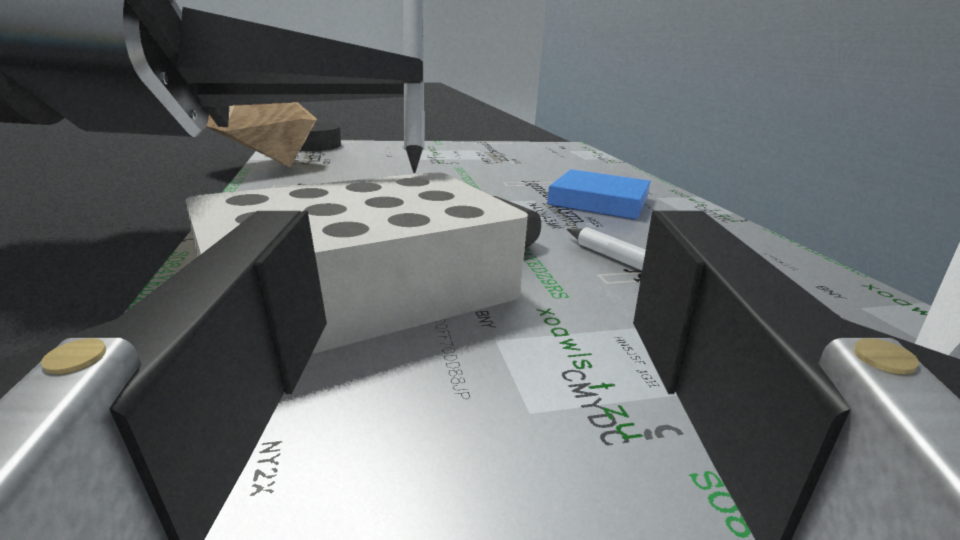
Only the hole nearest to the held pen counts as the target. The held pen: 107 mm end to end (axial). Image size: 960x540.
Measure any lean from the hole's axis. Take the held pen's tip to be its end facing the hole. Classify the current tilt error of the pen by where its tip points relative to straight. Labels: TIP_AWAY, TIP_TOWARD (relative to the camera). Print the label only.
TIP_TOWARD
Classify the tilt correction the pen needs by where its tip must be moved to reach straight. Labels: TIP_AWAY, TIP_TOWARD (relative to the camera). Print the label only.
TIP_AWAY
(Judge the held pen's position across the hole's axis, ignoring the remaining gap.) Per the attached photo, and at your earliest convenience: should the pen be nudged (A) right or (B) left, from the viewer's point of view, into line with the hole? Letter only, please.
B
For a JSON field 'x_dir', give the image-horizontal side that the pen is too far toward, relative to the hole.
right
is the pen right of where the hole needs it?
yes
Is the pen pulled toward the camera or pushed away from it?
pushed
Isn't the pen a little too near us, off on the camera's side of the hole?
No
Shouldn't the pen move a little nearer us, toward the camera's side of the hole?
Yes
